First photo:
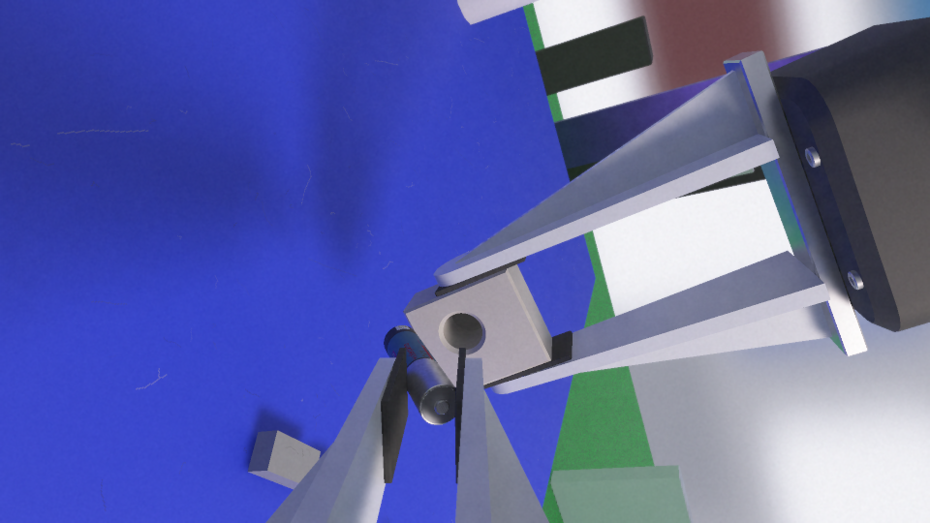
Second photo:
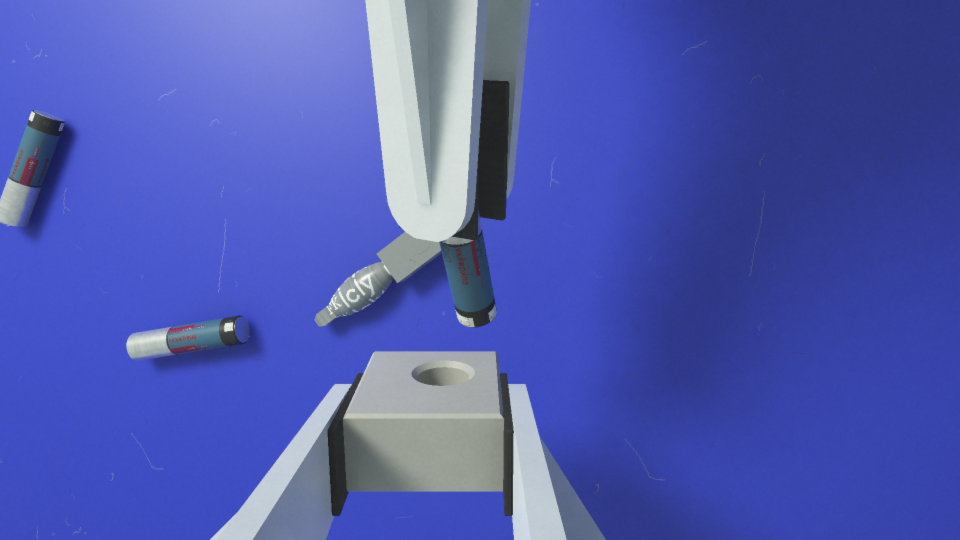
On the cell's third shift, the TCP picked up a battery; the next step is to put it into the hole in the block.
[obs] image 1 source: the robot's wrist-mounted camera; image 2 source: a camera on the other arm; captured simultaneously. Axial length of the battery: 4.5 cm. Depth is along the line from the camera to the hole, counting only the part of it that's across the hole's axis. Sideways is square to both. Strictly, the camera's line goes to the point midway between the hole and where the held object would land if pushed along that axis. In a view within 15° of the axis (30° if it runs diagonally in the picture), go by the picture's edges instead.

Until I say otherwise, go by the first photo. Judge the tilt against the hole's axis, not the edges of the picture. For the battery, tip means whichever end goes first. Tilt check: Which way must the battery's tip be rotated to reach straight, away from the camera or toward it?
The tip must be rotated 16° toward the camera.
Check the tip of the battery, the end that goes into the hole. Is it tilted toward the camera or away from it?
Away from it
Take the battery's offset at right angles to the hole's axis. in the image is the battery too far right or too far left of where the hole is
too far left
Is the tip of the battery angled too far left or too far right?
Too far left
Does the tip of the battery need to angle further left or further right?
Further right
